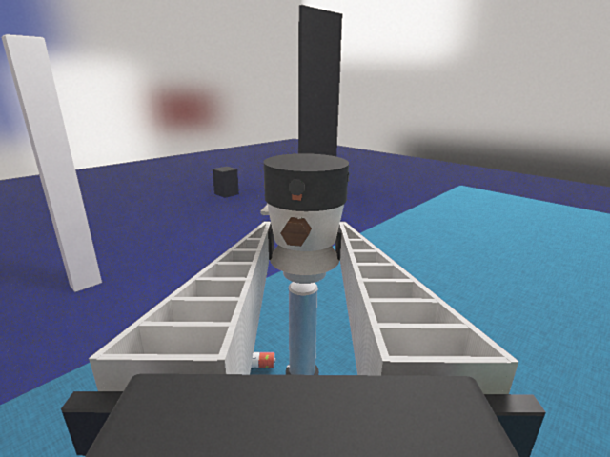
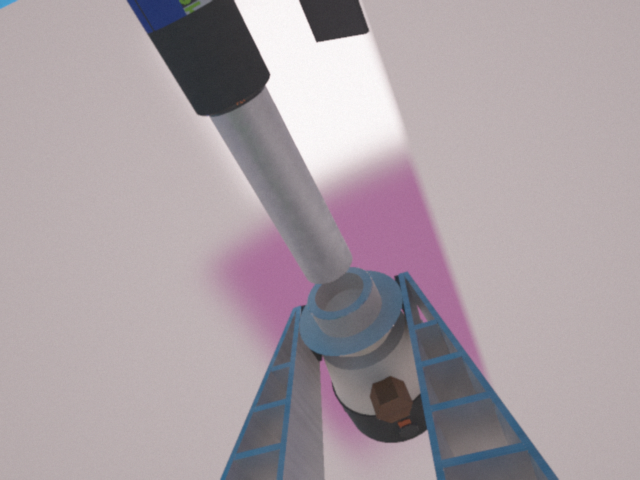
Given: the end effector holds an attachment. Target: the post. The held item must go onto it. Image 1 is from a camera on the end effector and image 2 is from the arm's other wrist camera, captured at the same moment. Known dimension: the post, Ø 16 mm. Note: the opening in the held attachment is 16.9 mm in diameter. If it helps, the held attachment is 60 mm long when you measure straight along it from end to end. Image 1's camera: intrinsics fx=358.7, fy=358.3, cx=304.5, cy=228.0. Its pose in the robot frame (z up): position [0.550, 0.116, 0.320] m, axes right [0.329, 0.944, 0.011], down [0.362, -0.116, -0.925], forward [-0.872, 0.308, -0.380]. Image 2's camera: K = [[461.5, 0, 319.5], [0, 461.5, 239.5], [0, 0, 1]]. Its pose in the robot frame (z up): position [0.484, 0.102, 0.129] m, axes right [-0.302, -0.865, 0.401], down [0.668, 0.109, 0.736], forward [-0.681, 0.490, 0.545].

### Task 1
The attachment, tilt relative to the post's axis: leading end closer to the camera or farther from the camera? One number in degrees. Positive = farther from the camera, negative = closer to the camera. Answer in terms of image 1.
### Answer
-0.2
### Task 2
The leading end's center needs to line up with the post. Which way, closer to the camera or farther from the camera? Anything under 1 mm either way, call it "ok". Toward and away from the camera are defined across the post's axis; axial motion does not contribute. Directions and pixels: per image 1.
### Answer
Farther
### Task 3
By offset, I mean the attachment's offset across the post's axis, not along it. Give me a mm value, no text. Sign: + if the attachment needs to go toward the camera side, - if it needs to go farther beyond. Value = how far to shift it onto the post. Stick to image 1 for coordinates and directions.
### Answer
-2
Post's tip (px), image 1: [303, 285]
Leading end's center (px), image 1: [304, 273]
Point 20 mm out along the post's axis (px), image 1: [303, 252]
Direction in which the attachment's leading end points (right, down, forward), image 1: [-0.01, 0.93, 0.38]
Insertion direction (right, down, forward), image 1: [-0.01, 0.92, 0.38]
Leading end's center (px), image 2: [338, 291]
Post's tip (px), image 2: [330, 267]
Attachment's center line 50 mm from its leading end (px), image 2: [388, 379]
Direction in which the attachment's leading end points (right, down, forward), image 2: [-0.40, -0.74, -0.55]
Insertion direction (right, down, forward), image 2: [-0.40, -0.74, -0.54]
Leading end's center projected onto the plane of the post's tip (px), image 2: [328, 272]
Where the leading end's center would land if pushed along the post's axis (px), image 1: [304, 287]
